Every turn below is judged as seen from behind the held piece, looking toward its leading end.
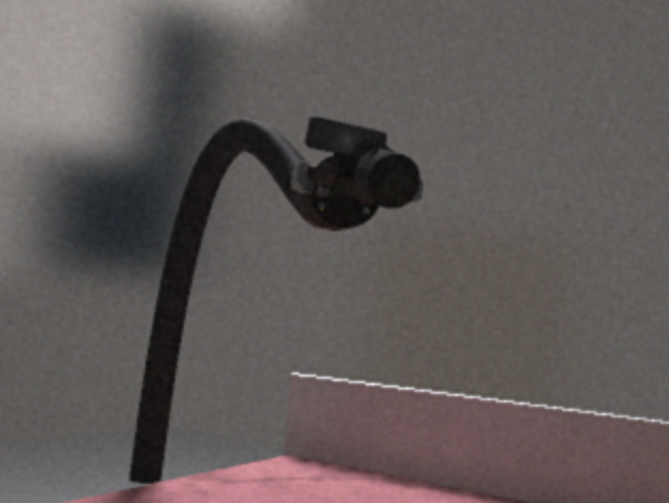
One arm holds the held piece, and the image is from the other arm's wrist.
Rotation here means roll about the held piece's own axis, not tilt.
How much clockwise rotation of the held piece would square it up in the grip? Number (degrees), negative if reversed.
31
